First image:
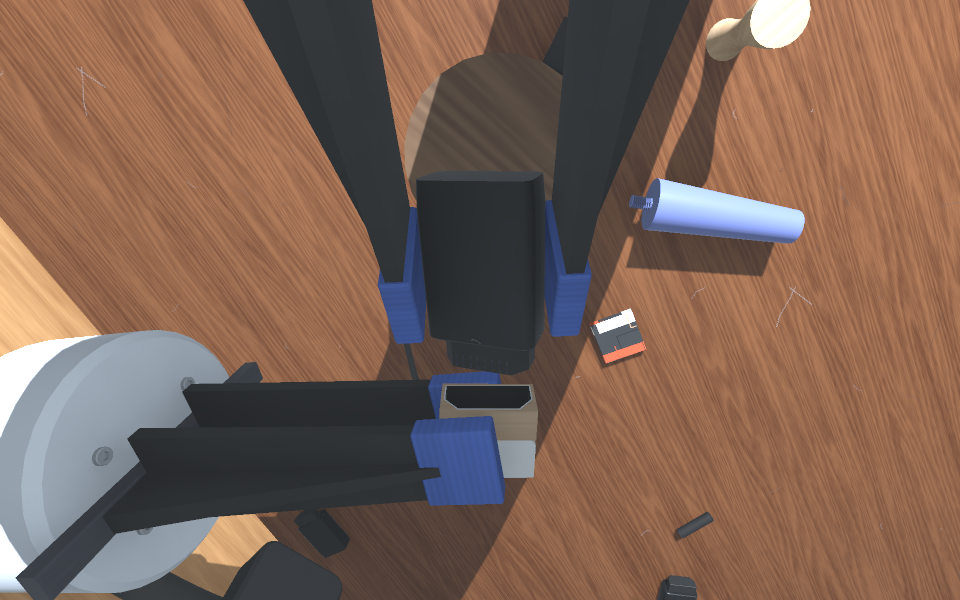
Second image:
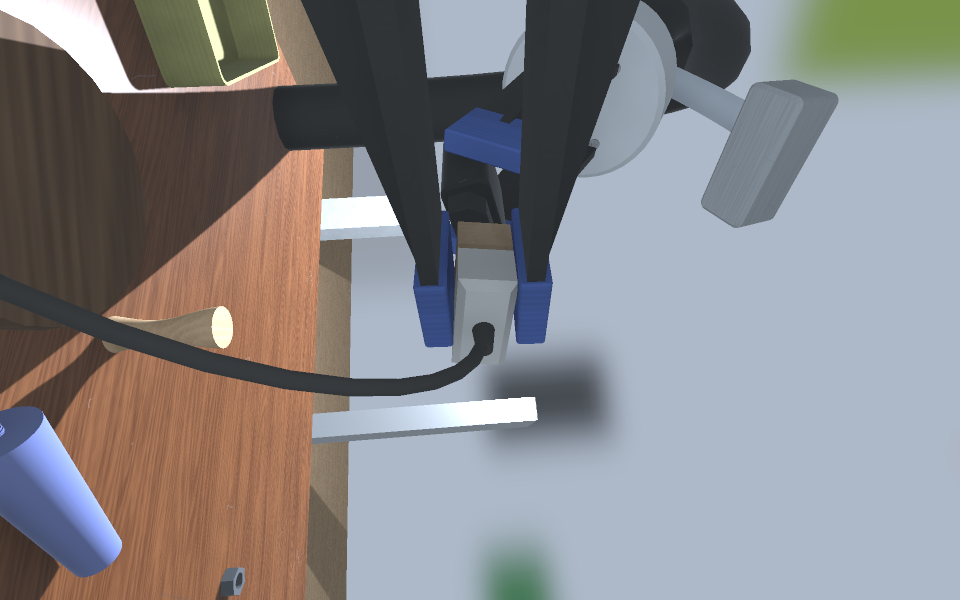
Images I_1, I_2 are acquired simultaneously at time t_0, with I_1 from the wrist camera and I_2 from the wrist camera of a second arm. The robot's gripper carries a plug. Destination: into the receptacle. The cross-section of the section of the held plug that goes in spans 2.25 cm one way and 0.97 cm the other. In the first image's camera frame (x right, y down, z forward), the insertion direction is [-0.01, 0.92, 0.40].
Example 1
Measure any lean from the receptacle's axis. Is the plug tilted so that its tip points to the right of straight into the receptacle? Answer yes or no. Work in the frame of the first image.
yes
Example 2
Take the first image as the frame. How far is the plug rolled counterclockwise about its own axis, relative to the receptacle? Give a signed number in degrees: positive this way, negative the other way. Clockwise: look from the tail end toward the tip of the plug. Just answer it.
-21
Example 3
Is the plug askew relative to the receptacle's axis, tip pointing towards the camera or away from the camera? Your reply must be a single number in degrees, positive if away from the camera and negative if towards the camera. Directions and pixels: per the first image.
0
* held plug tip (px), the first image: [488, 361]
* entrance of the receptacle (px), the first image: [488, 396]
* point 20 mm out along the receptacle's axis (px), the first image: [489, 330]
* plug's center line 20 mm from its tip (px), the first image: [484, 290]
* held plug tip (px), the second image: [477, 241]
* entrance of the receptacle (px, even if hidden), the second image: [479, 265]
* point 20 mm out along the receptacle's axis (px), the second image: [476, 224]
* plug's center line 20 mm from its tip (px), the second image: [475, 202]
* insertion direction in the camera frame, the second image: [0.04, 0.65, -0.76]
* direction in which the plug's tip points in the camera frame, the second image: [0.03, 0.69, -0.72]
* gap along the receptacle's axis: 11 mm
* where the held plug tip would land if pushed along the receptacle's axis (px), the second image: [478, 265]
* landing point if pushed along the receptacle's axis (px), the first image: [487, 396]
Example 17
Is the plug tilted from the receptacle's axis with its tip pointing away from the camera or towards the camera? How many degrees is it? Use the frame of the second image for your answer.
away, 3 degrees
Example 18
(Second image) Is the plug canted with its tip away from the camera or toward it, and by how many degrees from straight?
Tip away from the camera, 3°
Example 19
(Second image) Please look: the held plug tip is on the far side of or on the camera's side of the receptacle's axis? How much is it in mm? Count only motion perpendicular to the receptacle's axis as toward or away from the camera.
0 mm
